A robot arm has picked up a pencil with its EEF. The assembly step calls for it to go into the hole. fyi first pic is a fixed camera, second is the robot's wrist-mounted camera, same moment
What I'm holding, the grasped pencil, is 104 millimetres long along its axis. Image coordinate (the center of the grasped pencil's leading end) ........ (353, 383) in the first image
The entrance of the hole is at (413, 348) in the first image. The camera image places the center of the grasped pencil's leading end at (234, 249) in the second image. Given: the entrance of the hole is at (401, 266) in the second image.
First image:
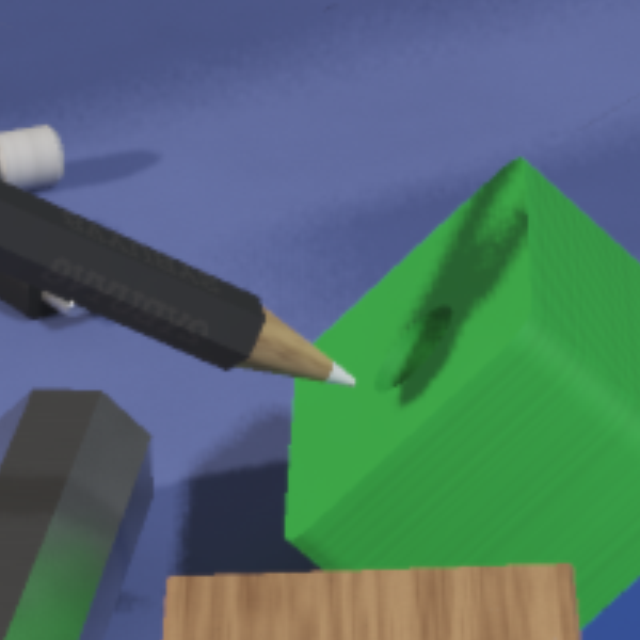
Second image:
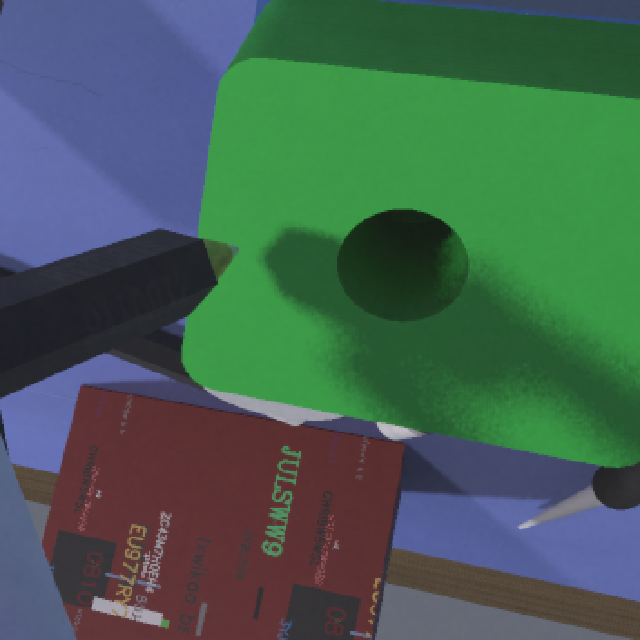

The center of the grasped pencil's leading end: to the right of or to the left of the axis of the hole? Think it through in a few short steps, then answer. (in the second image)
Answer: Leading end at (234, 249), hole at (401, 266)
Gap along the axis ≈ 7.9 mm
Pushed straight in, it lands at (244, 224)
Its miss has a component of 162.2 px left
Scale that way ≈ 9.26 px/mm
Offset = 162.2 / 9.26 = 17.5 mm
Answer: left
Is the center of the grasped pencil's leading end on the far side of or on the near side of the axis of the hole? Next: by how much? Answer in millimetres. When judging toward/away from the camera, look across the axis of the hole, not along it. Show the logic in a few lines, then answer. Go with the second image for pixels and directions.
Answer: The second image: leading end at (234, 249), hole at (401, 266)
The first image: leading end at (353, 383), hole at (413, 348)
Let g be the gap along the axis, d the offset away from the second image's camera, and s the offset to the right in the second image
s ≈ -17.5 mm
In the second image it looks 0.1 mm out along the axis: 0.38 g + 0.92 d + 0.12 s = 0.1
In the first image it looks 2.7 mm out along the axis: 0.95 g - 0.12 d + 0.28 s = 2.7
Solving: g = 7.9 mm, d = -0.9 mm
Answer: 0.9 mm to the near side
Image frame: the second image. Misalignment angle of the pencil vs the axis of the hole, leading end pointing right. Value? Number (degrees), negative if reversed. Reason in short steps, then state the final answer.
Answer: Leading end at (234, 249)
30 mm back along its center line: (113, 295)
If it were straight, that would be at (187, 365)
The difference has a component of 89.4 px left
At about 10.79 px/mm, that's 89.4 / 10.79 = 8.3 mm
Its rear end leans asin(8.3 / 30) = 16° that way, so its leading end points right
Answer: +16
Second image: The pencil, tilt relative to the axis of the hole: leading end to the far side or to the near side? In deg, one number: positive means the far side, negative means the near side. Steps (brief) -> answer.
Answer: Leading end at (234, 249)
30 mm back along its center line: (113, 295)
If it were straight, that would be at (187, 365)
The difference has a component of 42.4 px to the near side
At about 9.42 px/mm, that's 42.4 / 9.42 = 4.5 mm
Its rear end leans asin(4.5 / 30) = 9° that way, so its leading end points to the far side
Answer: +9
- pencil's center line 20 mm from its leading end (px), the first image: (216, 321)
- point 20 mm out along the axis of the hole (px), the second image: (391, 340)
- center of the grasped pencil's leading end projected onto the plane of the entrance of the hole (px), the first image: (400, 424)
